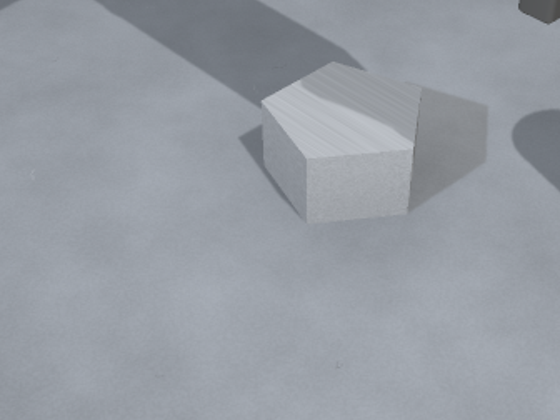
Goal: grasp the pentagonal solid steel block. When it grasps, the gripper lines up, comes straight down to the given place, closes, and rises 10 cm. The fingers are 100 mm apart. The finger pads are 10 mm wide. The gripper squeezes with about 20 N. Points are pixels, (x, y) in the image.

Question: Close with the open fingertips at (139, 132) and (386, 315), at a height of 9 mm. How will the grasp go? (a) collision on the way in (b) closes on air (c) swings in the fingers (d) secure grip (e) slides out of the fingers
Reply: b
